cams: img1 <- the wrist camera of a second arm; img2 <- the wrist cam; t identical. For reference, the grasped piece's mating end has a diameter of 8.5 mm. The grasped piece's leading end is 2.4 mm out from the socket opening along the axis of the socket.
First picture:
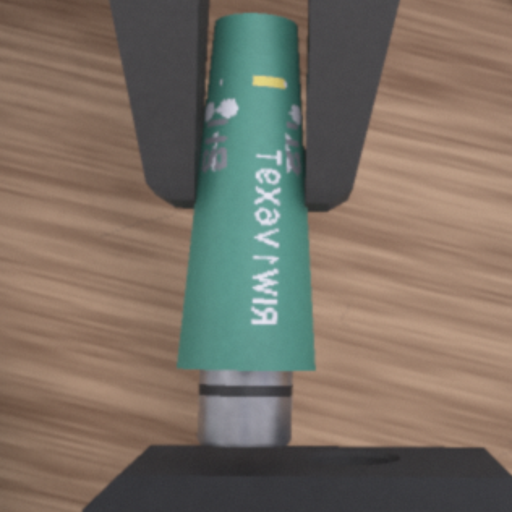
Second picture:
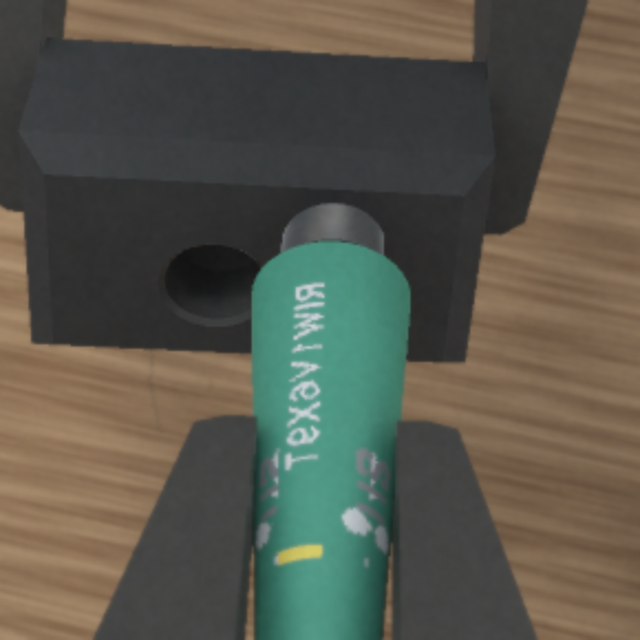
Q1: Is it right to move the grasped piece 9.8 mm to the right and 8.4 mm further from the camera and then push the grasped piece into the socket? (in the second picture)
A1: Not yet. That move goes the wrong way. Tilt the grasped piece's rear end 3° nearer to the camera, pivoting on its tip. Move the grasped piece 9.8 mm to the left and 8.4 mm further from the camera. Then guide it straight in.
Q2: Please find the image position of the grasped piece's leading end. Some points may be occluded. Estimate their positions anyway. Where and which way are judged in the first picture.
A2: [244, 443]
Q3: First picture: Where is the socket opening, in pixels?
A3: [351, 457]
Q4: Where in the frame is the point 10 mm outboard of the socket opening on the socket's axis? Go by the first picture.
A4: [352, 354]
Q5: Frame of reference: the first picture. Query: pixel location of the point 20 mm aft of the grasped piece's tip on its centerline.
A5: [250, 223]
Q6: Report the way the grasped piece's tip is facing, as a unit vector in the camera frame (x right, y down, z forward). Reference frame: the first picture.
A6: [-0.02, 0.99, -0.11]
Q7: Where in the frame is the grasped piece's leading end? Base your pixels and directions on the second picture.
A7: [333, 238]
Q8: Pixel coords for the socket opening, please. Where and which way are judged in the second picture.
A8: [214, 286]
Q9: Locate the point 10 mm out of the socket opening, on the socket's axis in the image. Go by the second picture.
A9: [204, 372]
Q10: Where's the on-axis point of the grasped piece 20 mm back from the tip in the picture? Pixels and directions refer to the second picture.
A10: [326, 436]
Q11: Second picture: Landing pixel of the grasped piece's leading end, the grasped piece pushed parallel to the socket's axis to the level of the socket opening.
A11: [334, 219]
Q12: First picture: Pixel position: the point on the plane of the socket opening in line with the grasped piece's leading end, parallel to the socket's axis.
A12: [243, 470]
